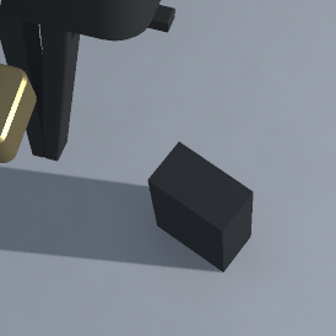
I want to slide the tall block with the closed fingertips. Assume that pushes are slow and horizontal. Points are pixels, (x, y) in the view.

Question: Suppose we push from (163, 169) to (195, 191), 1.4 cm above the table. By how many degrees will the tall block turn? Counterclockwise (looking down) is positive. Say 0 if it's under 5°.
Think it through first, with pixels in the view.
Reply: In the view, it goes mostly right.
The center of mass is at (202, 209). Projected to the push's height, it's at (203, 224).
The push's line passes above the center of mass.
Pushing right, above the center of mass, turns it clockwise.
Answer: -14
